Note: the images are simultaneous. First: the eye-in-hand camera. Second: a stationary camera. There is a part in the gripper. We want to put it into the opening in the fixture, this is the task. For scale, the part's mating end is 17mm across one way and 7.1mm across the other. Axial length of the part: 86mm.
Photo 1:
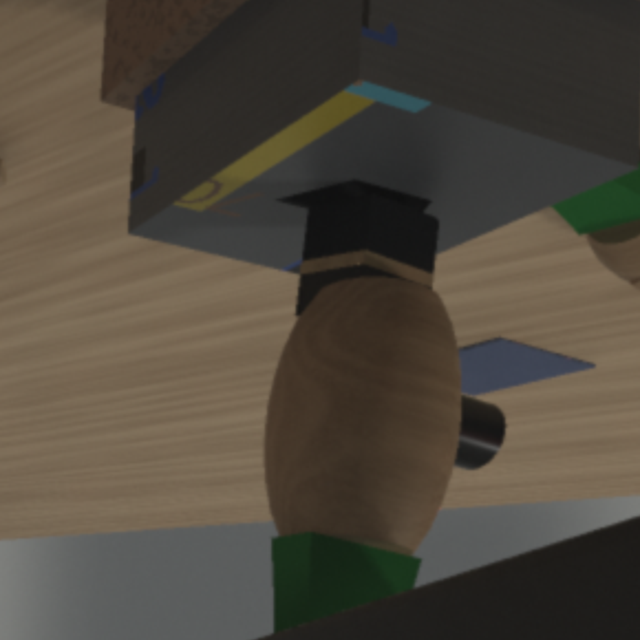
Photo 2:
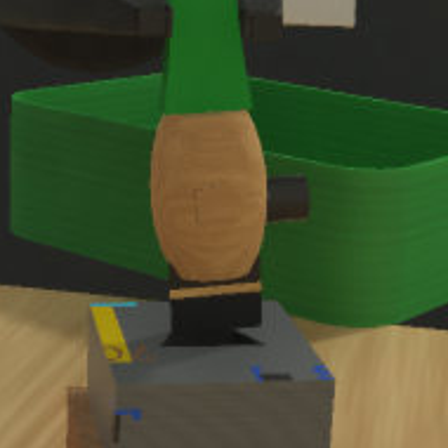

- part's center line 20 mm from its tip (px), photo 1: (366, 375)
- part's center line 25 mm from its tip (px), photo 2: (208, 195)
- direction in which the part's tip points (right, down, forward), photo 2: [0.03, 0.95, 0.30]
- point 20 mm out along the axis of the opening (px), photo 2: (214, 234)
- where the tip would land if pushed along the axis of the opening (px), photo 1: (385, 200)
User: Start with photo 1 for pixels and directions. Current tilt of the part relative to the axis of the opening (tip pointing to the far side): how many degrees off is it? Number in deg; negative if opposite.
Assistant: +3.4
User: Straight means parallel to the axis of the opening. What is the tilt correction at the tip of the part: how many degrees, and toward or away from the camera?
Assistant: 3.4° toward the camera
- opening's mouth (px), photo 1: (366, 204)
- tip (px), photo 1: (385, 215)
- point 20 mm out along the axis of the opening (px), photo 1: (359, 365)
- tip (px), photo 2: (213, 325)
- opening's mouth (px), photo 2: (208, 337)
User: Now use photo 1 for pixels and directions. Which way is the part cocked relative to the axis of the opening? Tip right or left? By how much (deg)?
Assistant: 3.6° right
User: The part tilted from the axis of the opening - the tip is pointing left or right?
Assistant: right
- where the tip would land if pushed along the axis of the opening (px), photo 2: (213, 334)
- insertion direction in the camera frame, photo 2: [-0.06, 0.96, 0.29]
